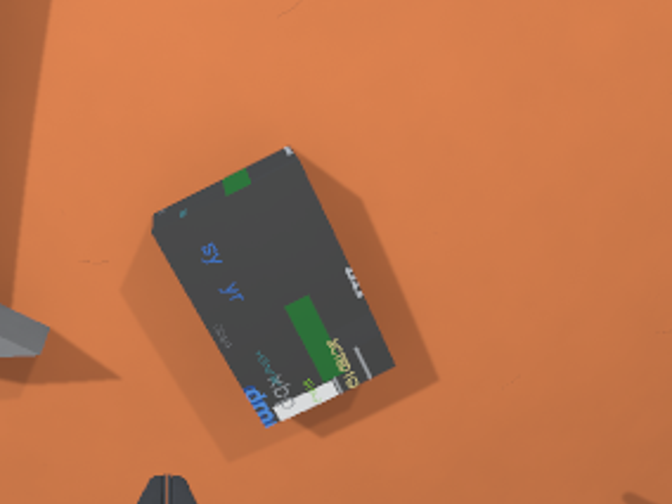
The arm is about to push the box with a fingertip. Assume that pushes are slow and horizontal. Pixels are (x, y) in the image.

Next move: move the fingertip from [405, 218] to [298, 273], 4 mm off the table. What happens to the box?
It slides along with almost no turn.
